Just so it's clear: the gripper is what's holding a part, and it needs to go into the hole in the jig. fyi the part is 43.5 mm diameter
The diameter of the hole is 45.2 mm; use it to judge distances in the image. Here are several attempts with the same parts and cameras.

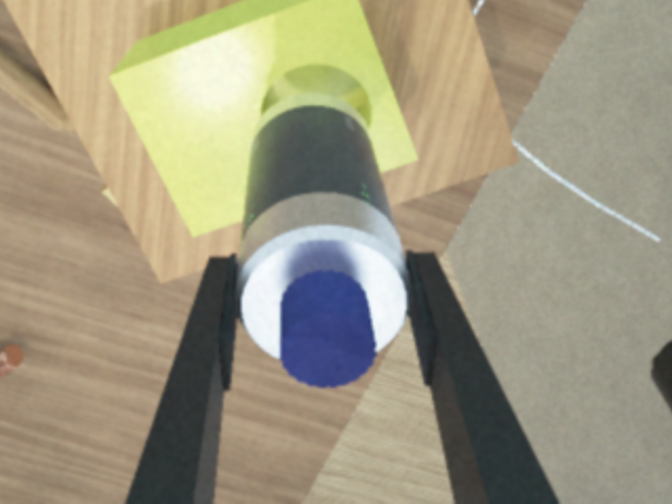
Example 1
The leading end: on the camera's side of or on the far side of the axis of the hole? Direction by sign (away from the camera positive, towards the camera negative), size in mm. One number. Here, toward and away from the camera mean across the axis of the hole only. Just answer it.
-1
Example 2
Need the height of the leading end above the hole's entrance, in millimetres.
23 mm

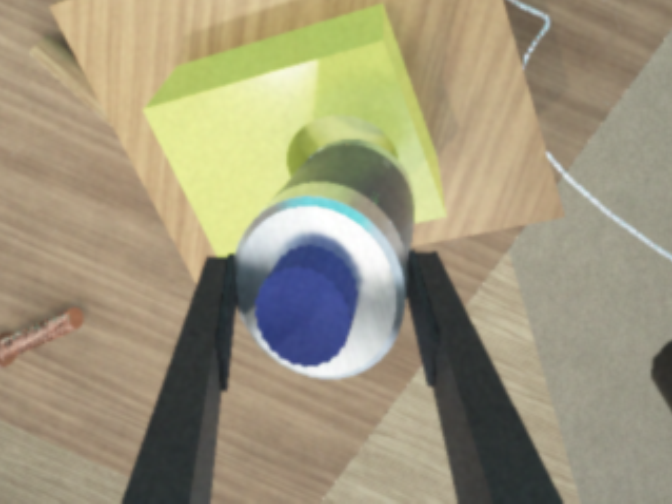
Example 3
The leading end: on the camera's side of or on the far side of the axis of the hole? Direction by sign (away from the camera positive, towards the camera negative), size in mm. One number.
0
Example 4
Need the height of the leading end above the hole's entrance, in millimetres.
19 mm

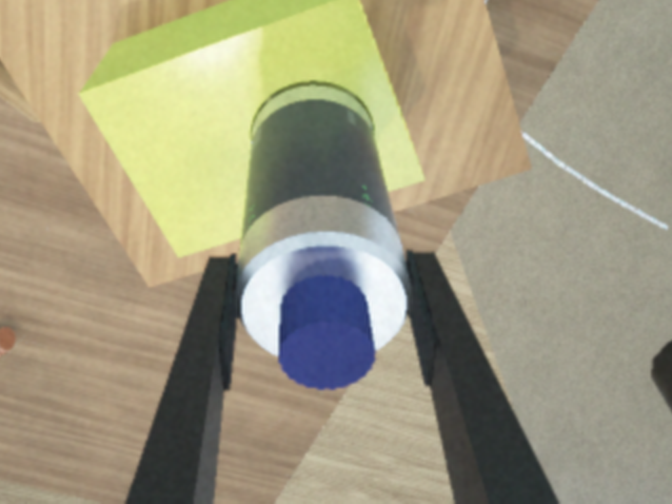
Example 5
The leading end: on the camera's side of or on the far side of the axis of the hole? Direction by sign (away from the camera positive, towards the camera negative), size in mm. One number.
0
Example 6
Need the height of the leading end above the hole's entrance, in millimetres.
0 mm

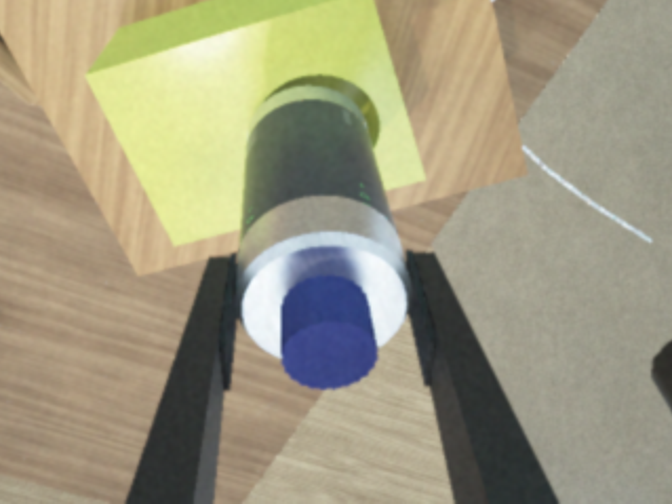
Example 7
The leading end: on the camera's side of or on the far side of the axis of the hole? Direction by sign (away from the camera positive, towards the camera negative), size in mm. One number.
2
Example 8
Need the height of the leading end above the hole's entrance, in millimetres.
1 mm

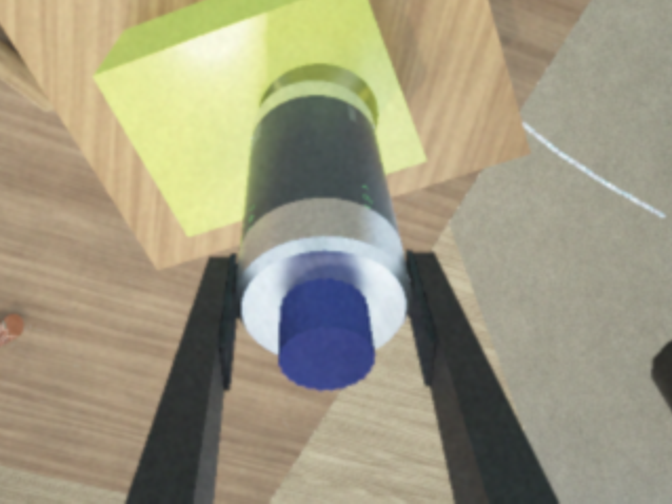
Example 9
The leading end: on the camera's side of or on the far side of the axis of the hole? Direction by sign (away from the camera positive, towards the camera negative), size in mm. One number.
-1
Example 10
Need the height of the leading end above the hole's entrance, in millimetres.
9 mm

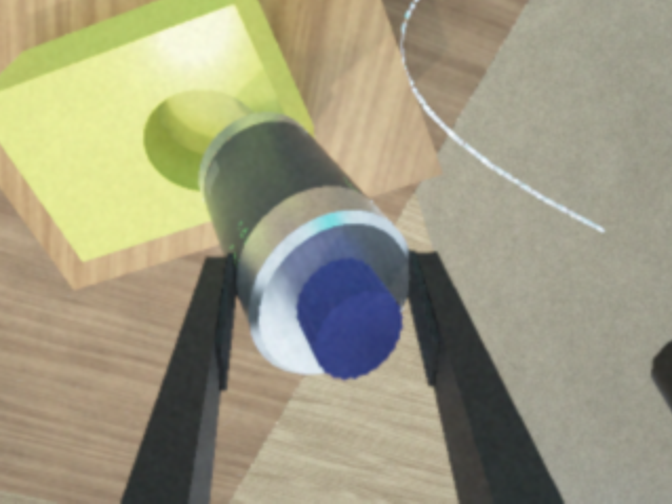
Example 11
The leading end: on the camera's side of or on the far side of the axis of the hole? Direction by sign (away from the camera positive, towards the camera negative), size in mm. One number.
2
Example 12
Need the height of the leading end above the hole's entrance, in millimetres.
7 mm

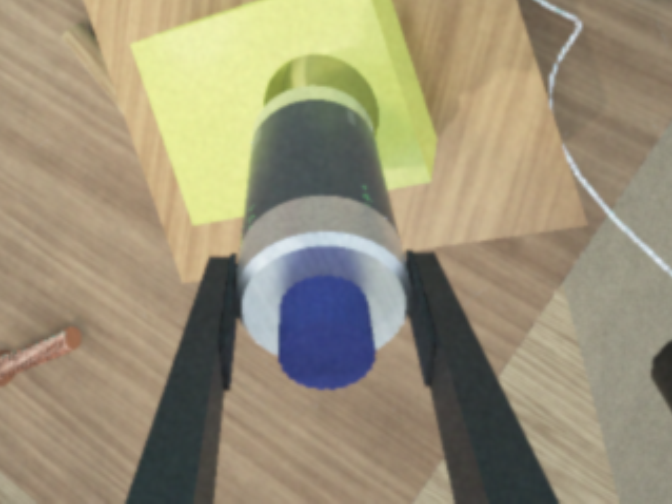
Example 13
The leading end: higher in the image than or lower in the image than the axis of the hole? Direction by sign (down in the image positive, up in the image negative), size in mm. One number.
5
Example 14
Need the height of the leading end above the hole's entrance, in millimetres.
10 mm

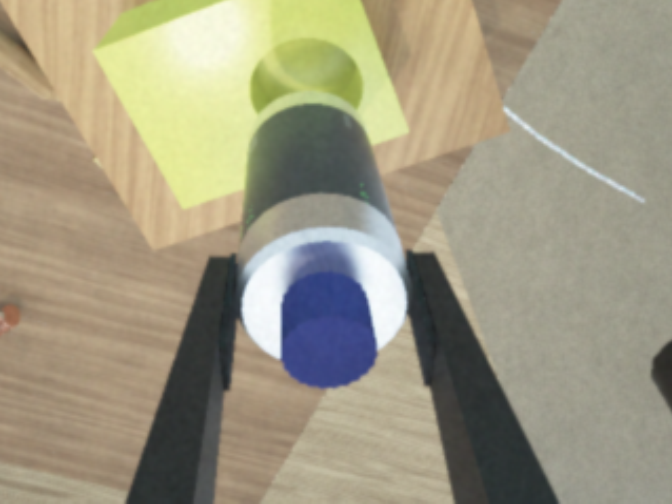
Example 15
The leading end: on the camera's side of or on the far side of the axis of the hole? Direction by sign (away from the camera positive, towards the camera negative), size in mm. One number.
9
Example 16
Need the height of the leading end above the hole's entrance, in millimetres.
23 mm
